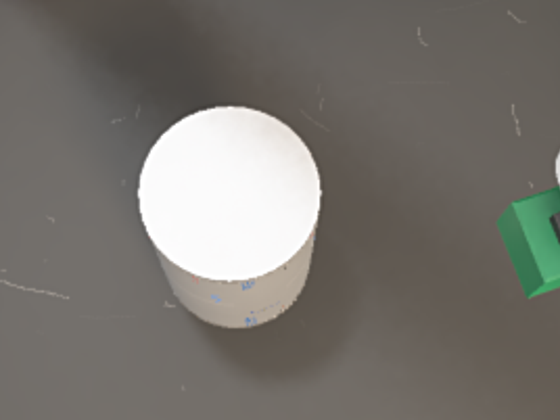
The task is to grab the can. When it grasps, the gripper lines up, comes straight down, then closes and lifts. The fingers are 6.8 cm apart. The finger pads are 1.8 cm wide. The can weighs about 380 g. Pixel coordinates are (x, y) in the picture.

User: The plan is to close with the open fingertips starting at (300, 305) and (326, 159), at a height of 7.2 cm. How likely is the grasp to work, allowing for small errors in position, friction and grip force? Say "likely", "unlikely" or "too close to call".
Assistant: too close to call
